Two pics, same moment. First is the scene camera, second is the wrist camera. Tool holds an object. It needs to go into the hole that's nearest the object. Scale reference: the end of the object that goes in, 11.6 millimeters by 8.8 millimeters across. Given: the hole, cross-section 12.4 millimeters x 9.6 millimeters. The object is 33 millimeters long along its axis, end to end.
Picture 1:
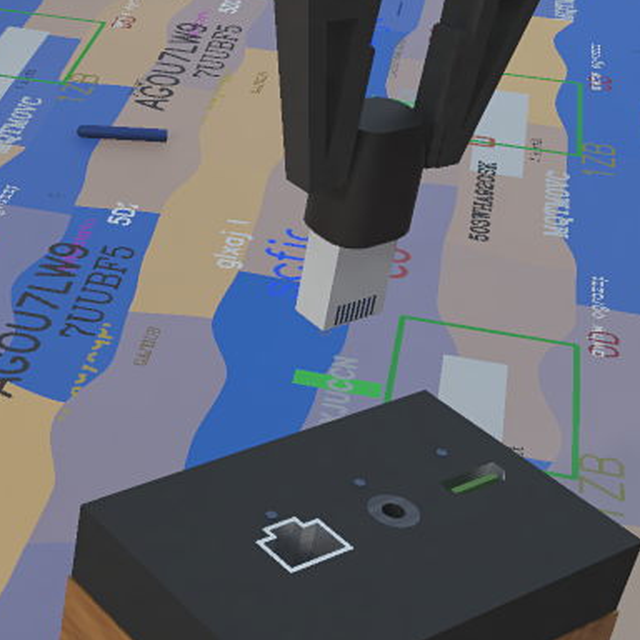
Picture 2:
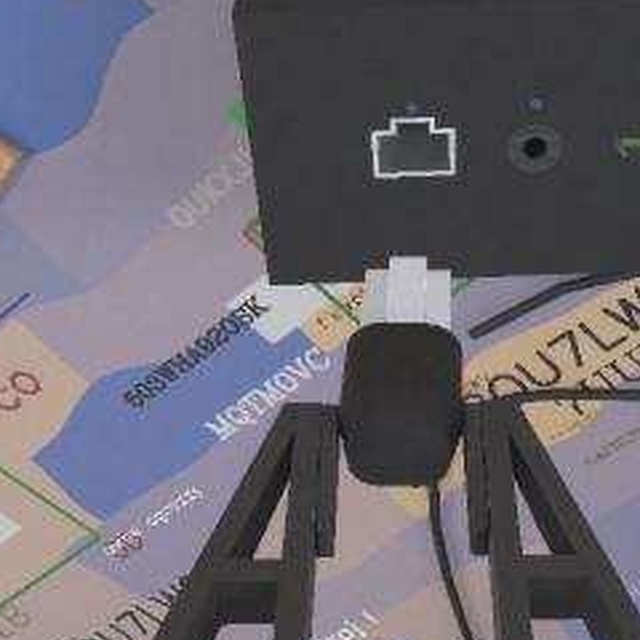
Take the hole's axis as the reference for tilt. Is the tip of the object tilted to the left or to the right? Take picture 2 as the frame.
The tip is tilted to the right.
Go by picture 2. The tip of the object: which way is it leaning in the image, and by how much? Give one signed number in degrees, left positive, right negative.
-3°
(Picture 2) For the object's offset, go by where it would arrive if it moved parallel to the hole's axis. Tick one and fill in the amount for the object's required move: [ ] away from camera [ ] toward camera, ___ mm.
Away from camera, 3.2 mm
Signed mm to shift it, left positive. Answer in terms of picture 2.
-1.3 mm
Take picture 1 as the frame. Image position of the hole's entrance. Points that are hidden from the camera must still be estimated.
(304, 545)
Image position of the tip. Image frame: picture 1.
(338, 312)
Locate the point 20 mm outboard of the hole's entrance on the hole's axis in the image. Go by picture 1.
(327, 448)
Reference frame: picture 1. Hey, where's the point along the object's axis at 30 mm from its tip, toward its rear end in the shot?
(374, 133)
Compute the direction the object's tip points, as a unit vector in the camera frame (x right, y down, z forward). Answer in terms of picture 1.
[-0.05, 0.81, 0.59]
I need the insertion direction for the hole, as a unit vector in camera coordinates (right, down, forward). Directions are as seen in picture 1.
[-0.08, 0.83, 0.56]
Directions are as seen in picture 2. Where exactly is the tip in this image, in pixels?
(408, 288)
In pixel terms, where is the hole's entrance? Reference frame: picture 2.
(413, 153)
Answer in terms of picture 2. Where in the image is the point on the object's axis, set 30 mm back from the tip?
(399, 439)
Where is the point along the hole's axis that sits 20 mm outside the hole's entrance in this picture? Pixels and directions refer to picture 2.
(415, 215)
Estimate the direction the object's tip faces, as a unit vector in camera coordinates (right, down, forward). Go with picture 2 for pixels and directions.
[0.02, -0.60, 0.80]
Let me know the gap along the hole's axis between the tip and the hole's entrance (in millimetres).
44.0 mm
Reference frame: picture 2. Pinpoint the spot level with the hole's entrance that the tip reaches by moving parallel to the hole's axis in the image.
(405, 136)
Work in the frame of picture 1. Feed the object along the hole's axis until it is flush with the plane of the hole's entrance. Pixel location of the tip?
(286, 536)
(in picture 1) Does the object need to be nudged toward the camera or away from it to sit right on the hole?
Toward it
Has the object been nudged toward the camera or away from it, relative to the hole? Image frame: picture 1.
Away from it
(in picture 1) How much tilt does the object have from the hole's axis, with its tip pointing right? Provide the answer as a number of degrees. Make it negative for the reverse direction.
+1
